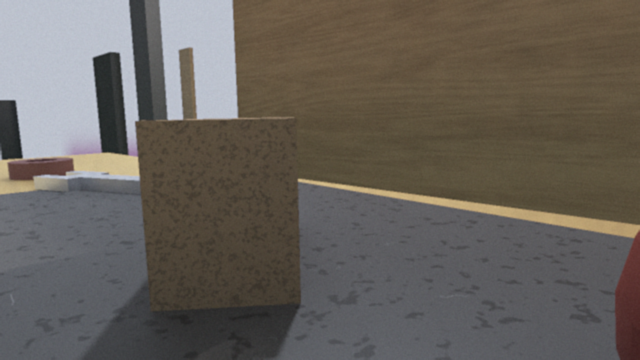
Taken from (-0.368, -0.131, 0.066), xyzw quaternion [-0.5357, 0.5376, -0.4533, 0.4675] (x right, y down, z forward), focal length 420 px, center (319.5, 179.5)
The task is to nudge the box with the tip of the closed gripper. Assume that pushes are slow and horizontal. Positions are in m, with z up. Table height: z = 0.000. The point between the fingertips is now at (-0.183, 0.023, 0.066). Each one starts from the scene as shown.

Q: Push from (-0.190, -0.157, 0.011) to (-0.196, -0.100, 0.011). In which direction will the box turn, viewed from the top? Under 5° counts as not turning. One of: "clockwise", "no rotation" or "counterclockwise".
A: clockwise

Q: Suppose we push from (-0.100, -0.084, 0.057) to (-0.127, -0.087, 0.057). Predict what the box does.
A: It slides along with almost no turn.

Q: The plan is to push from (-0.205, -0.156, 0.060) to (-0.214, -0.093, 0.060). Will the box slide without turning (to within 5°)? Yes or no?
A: No
